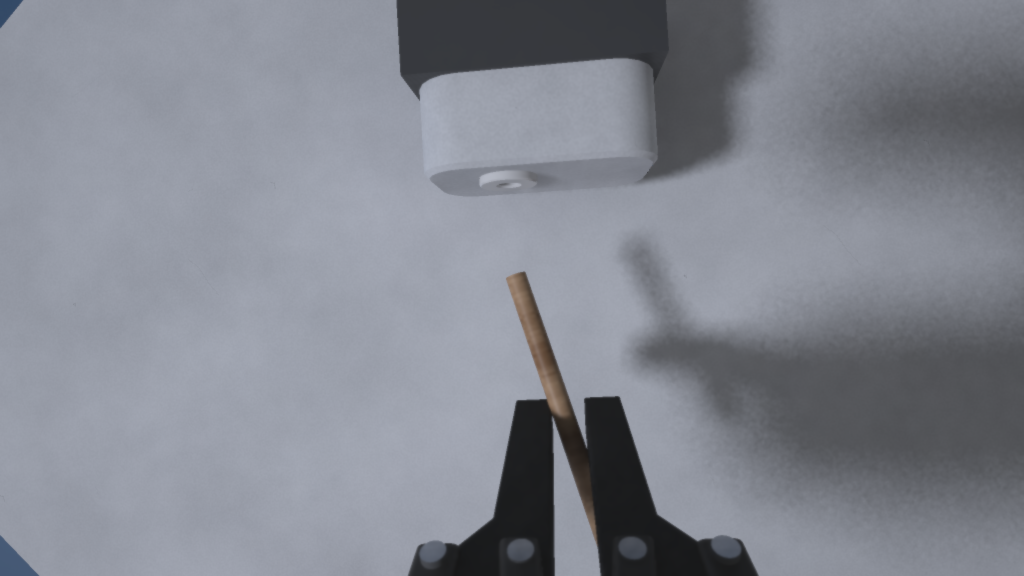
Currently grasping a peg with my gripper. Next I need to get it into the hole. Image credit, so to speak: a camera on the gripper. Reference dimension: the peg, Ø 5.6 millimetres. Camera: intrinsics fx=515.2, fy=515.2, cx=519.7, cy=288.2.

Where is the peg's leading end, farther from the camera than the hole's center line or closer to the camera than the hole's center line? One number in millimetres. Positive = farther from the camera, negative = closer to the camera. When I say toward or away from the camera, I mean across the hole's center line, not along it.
-9
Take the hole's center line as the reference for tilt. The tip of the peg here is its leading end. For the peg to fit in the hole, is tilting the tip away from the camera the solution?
No
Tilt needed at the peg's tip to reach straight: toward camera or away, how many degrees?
Toward, 9°
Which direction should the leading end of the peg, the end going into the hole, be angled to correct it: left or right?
right
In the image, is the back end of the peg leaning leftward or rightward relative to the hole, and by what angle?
Rightward, 16°
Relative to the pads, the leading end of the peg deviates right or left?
Left
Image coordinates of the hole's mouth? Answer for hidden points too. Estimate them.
[508, 185]
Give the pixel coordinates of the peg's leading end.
[515, 275]
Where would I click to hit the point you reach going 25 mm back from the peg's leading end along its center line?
[546, 365]
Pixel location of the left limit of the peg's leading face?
[505, 278]
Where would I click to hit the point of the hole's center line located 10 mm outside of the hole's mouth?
[510, 220]
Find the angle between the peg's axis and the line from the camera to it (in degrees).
79
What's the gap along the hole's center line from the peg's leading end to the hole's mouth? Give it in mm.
26 mm
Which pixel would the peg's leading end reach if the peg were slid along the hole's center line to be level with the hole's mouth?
[510, 178]
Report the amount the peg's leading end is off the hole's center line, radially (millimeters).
9
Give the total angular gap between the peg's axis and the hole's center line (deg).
18
